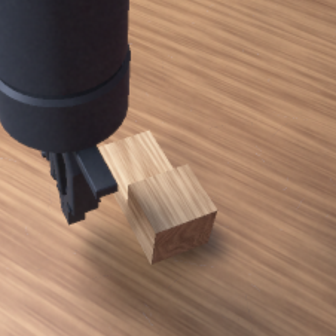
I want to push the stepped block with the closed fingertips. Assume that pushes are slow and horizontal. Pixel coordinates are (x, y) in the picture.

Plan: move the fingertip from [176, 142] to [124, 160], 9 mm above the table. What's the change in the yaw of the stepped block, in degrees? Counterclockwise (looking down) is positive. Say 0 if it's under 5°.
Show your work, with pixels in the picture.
In the picture, it goes mostly left.
The center of mass is at [157, 198]. Projected to the push's height, it's at [156, 203].
The push's line passes above the center of mass.
Pushing left, above the center of mass, turns it counterclockwise.
Answer: 28
